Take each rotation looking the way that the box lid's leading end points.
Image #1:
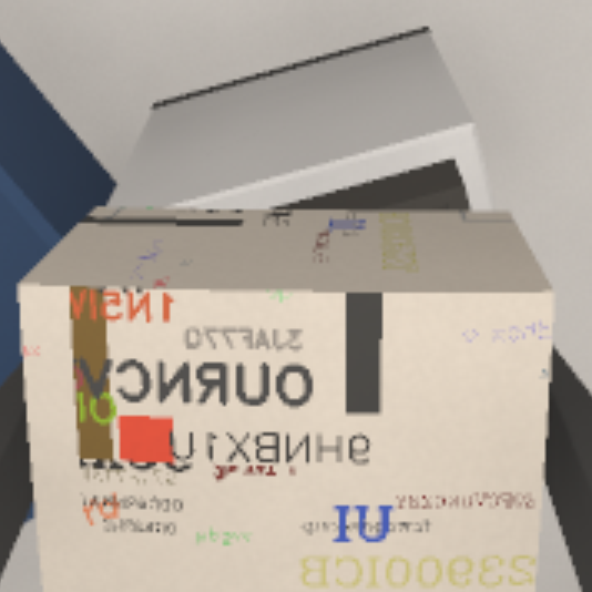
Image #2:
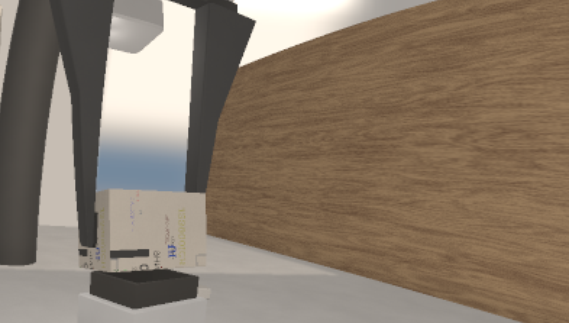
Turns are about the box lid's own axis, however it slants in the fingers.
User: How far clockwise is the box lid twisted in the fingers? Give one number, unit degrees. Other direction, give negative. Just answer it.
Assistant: 0.1

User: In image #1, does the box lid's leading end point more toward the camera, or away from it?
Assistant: away
